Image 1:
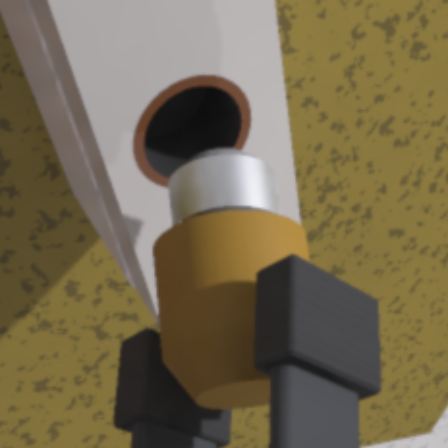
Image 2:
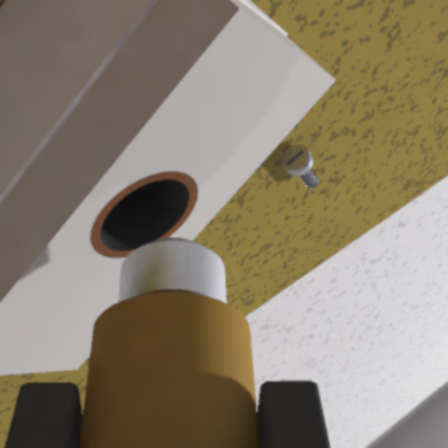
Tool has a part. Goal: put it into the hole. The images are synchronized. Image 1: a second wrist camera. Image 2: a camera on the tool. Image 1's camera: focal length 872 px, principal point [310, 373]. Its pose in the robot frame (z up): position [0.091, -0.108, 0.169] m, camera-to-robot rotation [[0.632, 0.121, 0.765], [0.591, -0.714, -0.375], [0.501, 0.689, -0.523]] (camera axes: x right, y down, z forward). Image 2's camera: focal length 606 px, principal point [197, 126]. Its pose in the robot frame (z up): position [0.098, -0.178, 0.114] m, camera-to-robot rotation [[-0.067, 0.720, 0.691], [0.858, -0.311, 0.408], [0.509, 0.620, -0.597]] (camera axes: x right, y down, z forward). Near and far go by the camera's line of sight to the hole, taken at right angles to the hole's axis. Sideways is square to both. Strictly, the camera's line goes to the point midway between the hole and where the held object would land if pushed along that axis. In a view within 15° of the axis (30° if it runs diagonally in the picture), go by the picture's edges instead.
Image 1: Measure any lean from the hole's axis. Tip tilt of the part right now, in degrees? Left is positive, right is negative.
-28°

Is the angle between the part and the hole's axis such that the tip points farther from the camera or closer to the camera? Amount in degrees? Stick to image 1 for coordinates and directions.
Closer, 12°

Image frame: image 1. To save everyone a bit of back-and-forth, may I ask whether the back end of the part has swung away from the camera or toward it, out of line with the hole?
Away
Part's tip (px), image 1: [220, 168]
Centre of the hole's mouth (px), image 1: [193, 134]
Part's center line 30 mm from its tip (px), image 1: [241, 339]
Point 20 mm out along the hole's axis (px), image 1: [248, 202]
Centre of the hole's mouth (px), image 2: [146, 216]
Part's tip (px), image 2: [173, 258]
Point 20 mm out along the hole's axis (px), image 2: [202, 302]
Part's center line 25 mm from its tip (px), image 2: [170, 405]
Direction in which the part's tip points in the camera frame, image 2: [-0.01, -0.69, 0.73]
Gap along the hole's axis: 10.3 mm
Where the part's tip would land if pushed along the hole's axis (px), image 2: [146, 216]
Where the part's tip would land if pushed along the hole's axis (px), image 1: [193, 134]

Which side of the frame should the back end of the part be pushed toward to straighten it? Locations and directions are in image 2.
Right

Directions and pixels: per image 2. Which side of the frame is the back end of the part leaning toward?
Left

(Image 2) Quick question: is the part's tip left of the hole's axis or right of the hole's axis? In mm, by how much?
0.0 mm
